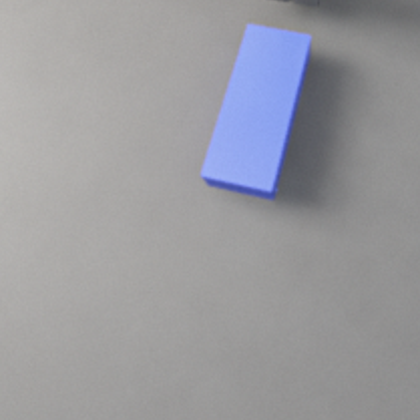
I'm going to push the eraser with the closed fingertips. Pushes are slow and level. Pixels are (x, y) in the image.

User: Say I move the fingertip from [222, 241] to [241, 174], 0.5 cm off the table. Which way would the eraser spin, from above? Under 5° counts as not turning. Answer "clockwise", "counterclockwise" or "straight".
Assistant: straight
